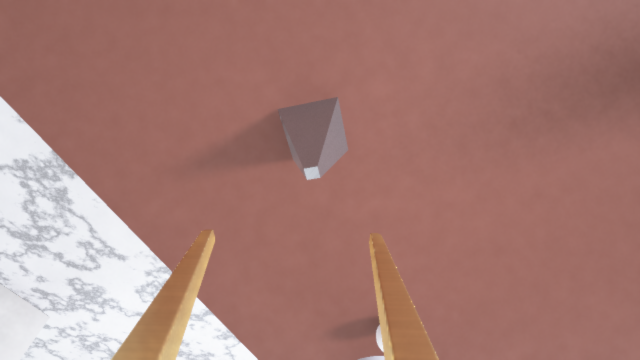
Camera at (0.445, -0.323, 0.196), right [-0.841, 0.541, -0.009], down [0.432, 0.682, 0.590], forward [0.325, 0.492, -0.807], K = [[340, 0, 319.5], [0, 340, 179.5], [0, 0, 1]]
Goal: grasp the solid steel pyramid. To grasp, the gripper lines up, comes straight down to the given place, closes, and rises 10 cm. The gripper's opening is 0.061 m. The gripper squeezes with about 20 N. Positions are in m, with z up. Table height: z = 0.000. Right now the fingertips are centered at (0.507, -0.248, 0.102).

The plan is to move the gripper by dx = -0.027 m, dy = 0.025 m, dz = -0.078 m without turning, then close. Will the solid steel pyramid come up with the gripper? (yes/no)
no

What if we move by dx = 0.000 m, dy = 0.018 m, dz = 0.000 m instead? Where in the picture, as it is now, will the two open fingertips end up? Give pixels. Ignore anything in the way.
(244, 260) and (390, 263)

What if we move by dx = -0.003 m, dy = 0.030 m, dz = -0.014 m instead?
(271, 250) and (402, 252)

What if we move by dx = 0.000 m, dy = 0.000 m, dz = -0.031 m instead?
(231, 186) and (362, 188)

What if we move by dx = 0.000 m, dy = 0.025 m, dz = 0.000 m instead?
(255, 270) and (397, 273)

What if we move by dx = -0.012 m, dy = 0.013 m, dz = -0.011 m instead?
(263, 223) and (407, 226)

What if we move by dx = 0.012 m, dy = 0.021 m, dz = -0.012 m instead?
(233, 252) and (364, 255)

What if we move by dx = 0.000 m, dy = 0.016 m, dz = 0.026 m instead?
(226, 314) and (399, 317)

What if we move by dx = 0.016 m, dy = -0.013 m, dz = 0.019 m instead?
(138, 270) and (316, 273)
